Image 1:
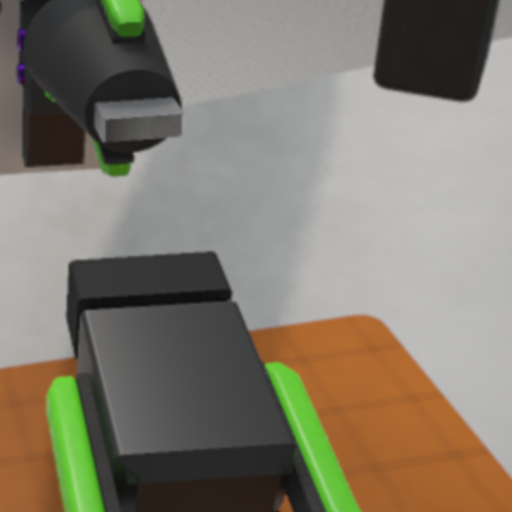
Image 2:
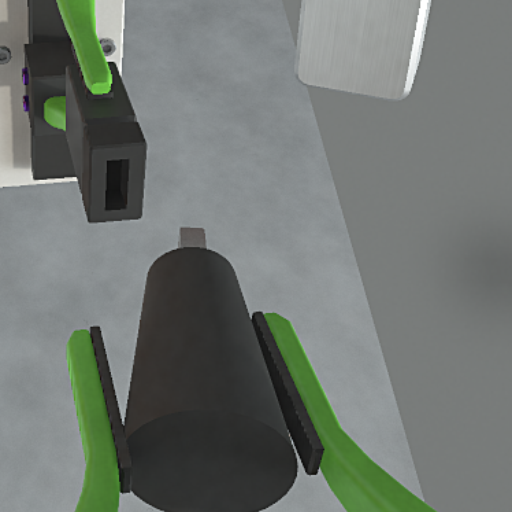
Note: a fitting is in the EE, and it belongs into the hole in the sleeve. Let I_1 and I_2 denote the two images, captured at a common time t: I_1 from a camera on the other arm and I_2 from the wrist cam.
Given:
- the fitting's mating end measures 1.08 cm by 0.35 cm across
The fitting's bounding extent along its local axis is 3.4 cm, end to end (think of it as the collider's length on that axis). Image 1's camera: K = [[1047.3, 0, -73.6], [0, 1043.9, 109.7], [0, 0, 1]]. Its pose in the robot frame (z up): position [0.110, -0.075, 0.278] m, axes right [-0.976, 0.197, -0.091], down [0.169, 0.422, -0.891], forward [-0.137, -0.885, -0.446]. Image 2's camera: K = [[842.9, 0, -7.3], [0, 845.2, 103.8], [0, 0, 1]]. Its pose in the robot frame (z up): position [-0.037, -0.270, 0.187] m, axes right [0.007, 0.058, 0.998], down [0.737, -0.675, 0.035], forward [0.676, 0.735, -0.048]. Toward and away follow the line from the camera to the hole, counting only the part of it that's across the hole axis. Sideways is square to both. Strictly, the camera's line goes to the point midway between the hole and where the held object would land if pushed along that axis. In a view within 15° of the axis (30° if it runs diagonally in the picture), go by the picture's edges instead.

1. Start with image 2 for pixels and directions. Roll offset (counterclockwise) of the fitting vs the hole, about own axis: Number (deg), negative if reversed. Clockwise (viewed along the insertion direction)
0.0
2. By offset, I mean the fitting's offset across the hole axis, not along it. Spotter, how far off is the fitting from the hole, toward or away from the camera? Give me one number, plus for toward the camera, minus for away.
+3 mm
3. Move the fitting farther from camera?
Yes
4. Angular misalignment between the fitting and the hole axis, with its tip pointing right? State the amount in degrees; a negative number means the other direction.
11.7
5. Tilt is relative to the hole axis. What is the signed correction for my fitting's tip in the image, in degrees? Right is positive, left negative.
-11.7°
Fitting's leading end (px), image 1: (143, 128)
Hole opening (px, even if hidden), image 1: (139, 284)
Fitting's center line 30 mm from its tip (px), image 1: (95, 54)
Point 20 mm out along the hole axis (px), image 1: (106, 180)
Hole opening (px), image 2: (117, 185)
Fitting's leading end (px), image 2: (188, 253)
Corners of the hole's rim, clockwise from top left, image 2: (106, 160), (129, 158), (126, 209), (104, 210)
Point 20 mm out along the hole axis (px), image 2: (142, 266)
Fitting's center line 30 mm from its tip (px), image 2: (203, 433)
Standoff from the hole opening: 23 mm
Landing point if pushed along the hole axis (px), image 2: (152, 158)
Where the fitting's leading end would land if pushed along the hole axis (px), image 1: (189, 244)
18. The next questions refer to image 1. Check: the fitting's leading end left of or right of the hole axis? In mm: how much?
Right, 7 mm
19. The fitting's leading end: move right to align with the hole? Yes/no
No
